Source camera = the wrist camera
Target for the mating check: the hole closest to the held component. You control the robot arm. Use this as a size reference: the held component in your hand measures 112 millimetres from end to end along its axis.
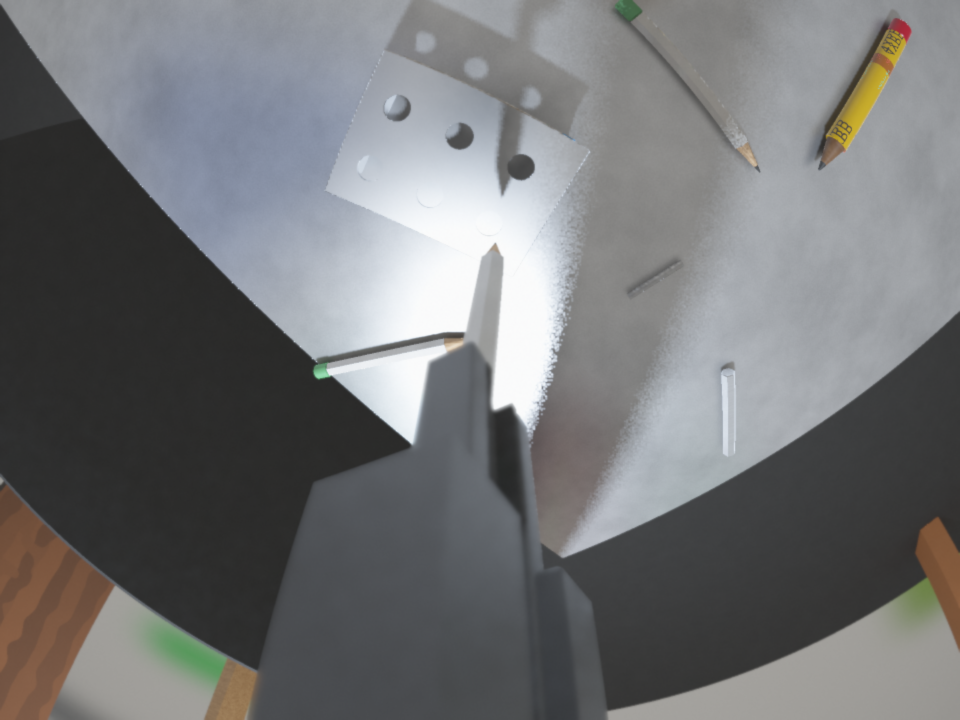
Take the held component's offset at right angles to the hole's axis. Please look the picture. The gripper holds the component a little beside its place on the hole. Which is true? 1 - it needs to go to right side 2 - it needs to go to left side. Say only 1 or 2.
2

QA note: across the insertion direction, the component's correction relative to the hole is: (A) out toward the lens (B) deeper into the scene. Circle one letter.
A

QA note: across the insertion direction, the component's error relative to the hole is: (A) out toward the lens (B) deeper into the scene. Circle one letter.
B

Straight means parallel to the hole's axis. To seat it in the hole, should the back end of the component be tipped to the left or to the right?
right

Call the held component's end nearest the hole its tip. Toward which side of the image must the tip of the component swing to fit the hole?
Left

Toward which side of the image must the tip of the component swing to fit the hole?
Left
